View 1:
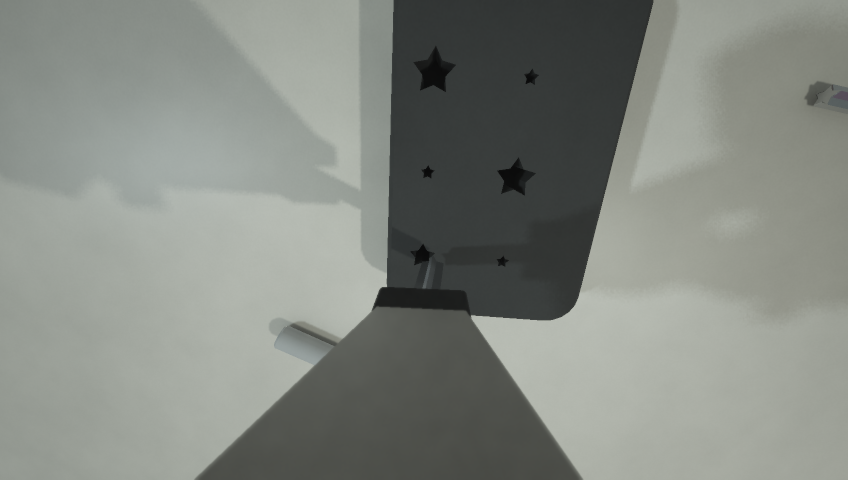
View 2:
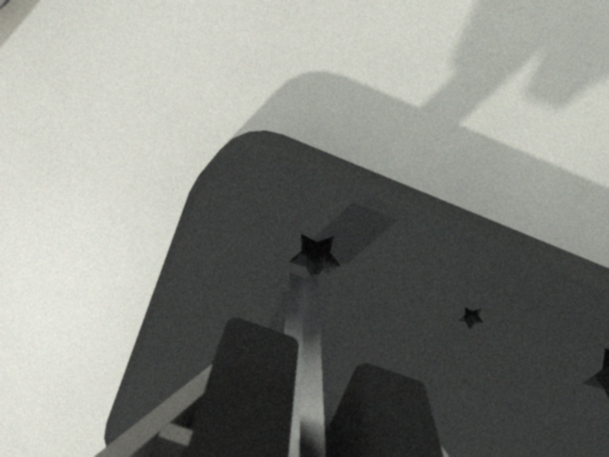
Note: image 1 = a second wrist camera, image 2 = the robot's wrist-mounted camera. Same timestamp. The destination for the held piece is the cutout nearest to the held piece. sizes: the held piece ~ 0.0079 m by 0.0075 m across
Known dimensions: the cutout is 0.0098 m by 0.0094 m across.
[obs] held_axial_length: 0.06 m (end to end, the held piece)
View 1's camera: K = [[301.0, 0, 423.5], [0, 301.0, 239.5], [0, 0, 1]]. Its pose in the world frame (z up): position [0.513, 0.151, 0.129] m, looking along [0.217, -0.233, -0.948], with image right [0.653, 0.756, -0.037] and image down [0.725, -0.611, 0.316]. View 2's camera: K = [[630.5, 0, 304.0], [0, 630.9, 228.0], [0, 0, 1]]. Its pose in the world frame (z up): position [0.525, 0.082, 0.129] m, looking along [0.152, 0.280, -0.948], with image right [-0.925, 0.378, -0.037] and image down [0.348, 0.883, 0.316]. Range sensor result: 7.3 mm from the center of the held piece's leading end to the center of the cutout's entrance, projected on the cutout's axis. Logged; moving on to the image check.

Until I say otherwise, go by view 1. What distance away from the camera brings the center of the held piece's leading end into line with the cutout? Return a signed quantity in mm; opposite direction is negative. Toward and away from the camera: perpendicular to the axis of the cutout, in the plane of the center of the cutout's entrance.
-0.5
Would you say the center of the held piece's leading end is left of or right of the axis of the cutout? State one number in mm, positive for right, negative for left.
4.1
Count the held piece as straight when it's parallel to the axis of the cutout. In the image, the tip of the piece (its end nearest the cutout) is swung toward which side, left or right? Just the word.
right
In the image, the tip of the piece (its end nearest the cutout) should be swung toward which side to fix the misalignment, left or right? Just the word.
left
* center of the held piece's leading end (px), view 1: (432, 265)
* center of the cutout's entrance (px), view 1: (422, 256)
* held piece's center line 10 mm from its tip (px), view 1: (430, 277)
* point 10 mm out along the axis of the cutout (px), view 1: (421, 266)
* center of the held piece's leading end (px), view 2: (303, 290)
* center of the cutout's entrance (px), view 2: (315, 256)
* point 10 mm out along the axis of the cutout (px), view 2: (314, 277)
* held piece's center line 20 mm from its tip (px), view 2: (301, 338)
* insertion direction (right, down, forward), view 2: [0.04, -0.32, 0.95]
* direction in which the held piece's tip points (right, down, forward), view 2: [0.01, -0.25, 0.97]
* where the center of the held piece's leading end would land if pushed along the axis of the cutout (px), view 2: (304, 274)
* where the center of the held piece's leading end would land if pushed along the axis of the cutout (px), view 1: (432, 258)
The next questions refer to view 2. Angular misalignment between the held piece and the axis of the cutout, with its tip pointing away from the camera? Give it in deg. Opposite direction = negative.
4.0
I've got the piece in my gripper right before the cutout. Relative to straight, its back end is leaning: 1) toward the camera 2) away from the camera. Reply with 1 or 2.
1
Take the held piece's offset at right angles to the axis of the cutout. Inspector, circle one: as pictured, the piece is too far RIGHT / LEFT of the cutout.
Left
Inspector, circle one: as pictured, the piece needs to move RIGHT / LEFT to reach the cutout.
Right
